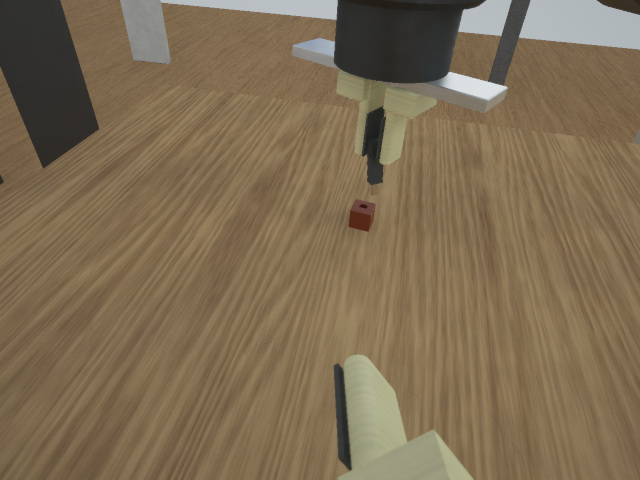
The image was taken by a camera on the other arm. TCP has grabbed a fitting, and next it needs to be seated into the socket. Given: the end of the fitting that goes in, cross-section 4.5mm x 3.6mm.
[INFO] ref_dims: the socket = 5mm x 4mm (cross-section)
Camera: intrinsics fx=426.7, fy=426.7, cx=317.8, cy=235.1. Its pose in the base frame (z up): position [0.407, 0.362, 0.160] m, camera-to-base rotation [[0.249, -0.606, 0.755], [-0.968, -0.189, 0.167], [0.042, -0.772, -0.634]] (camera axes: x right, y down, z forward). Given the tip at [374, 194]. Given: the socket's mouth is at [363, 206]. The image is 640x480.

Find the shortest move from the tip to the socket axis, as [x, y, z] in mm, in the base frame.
[0.6, 5.5, 0.0]
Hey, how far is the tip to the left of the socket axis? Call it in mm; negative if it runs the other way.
-5
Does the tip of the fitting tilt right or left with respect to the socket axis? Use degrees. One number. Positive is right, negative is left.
6
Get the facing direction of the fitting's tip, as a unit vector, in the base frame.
[-0.06, -0.11, -0.99]
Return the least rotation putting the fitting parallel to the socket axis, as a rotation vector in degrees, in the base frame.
[7, -4, 0]
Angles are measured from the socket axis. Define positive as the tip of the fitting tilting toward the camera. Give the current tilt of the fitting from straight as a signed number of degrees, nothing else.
4
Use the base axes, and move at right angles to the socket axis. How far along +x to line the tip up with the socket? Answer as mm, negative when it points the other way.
1
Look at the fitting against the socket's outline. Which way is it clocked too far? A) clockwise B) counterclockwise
B
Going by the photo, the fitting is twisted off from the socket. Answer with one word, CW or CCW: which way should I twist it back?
CW
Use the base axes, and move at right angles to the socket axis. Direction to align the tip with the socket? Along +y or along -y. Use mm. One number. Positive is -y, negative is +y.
-6
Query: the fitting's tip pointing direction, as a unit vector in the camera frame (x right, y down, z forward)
[0.05, 0.82, 0.56]
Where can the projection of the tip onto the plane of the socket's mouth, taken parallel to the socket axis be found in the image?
[372, 208]
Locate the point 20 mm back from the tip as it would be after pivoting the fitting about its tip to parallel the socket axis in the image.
[379, 163]
